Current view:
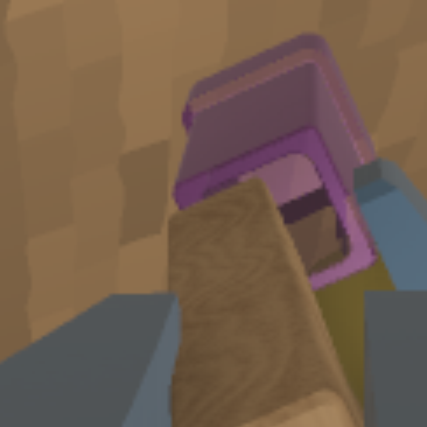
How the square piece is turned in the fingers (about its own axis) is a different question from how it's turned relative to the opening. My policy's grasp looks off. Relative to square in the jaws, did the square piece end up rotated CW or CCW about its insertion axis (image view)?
CCW
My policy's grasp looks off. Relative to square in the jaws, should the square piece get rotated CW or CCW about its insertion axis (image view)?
CW
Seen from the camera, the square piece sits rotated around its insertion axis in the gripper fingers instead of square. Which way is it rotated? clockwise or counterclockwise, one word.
counterclockwise
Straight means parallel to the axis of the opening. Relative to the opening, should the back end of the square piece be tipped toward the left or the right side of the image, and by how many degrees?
Toward the left side, 4.3 degrees
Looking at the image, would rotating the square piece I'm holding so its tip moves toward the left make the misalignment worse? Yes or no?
Yes
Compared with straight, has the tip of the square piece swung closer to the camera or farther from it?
farther
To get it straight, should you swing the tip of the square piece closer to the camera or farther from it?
closer
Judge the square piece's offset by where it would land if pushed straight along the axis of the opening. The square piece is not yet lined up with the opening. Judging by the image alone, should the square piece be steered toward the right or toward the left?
Toward the right
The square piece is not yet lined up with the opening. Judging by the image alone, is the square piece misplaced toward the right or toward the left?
Toward the left
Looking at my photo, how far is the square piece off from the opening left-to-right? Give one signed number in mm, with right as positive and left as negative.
-4.0 mm
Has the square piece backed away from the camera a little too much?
Yes
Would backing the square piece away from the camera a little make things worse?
Yes
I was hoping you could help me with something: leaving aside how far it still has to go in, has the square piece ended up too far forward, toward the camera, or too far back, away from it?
back
